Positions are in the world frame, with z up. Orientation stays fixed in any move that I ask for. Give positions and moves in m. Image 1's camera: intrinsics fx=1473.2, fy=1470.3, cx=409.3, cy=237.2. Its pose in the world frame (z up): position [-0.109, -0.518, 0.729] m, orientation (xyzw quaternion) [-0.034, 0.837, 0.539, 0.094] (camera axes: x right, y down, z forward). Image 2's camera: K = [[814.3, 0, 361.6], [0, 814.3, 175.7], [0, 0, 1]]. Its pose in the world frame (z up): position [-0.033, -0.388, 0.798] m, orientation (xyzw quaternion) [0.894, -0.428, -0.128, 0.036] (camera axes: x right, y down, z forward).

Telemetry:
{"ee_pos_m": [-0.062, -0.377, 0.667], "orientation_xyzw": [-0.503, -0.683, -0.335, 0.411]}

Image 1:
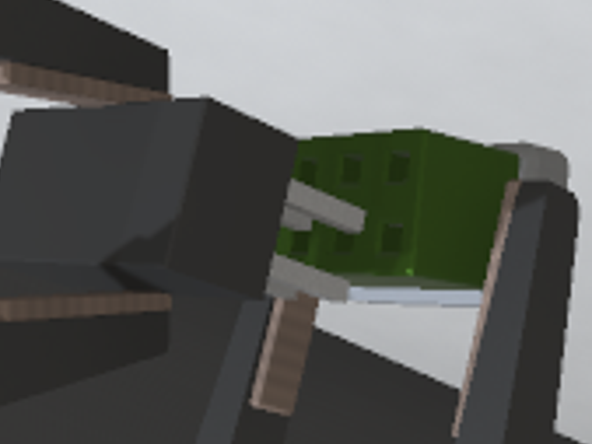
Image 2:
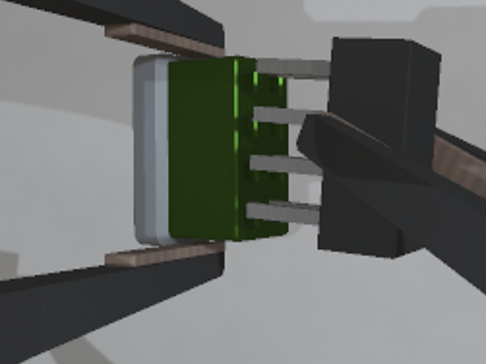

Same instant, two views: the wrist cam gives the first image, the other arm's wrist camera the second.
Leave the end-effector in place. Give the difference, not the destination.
[0.000, 0.000, 0.000]
